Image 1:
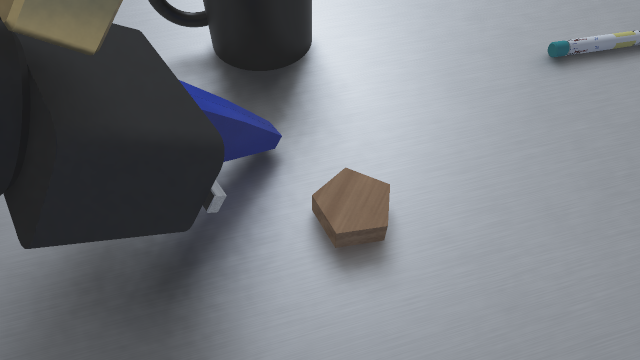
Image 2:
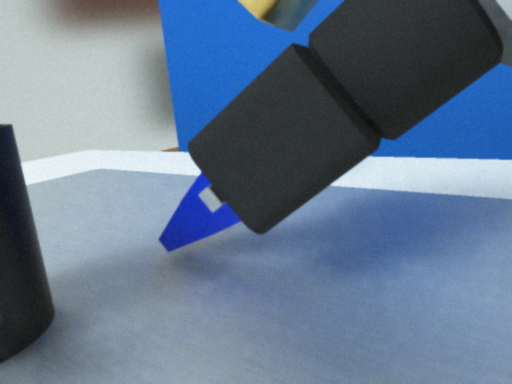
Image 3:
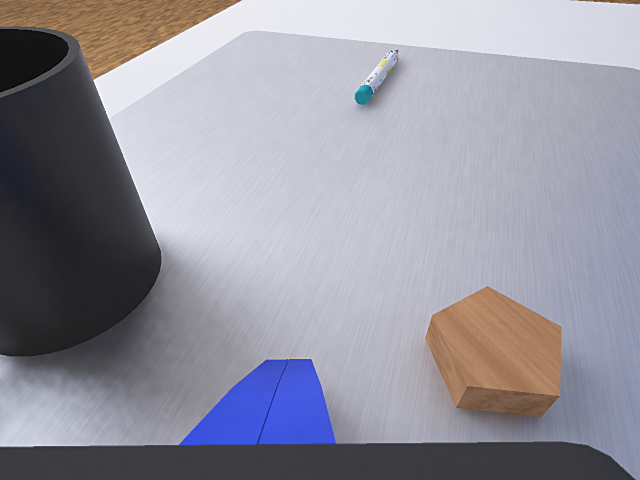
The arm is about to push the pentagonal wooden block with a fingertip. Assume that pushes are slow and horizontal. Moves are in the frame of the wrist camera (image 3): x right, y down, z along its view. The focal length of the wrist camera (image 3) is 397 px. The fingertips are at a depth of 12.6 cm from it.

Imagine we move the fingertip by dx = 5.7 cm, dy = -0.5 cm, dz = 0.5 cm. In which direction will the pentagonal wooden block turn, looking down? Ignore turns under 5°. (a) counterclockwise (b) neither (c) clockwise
b

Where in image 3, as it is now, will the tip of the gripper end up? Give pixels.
(462, 352)

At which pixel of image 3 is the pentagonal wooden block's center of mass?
(493, 350)

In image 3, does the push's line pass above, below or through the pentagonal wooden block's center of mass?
Through it

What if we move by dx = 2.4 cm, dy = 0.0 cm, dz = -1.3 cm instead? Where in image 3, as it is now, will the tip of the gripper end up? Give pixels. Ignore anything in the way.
(371, 386)
